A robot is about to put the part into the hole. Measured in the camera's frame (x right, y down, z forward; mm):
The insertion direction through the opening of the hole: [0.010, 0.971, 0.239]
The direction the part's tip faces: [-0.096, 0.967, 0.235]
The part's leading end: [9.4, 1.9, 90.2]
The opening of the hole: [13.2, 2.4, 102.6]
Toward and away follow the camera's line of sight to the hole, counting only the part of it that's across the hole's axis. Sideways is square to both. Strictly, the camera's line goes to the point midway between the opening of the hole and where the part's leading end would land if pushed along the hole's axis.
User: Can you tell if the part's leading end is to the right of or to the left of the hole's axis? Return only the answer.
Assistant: Left
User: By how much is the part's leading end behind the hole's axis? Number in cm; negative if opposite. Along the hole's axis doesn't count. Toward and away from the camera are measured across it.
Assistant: -1.23
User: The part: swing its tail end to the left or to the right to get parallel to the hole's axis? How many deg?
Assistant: Left, 6 degrees
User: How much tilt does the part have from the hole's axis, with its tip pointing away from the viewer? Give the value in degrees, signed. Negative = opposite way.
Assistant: -1
